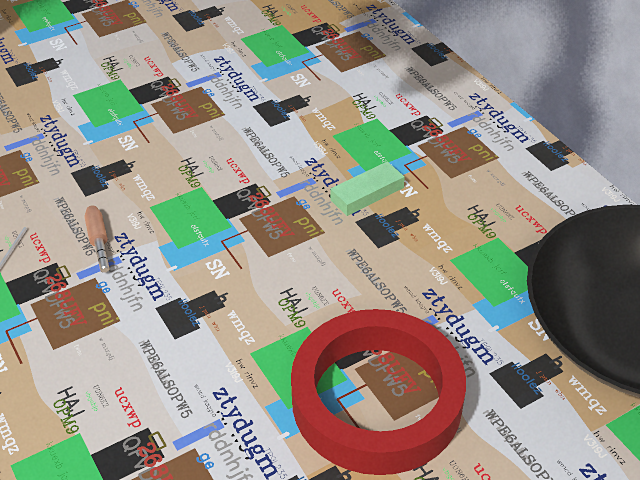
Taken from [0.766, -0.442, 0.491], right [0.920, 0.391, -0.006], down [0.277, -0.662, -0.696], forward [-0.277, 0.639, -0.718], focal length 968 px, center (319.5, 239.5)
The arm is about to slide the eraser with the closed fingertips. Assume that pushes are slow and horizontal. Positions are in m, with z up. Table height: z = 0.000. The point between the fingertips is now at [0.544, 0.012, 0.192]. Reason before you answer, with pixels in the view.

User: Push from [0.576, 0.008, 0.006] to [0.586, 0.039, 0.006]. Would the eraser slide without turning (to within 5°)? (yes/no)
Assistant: Center of mass: [367, 188]
Path: [325, 222] to [354, 198]
The line of the push goes through the center of mass.
That leaves almost no lever to turn it.
Answer: yes
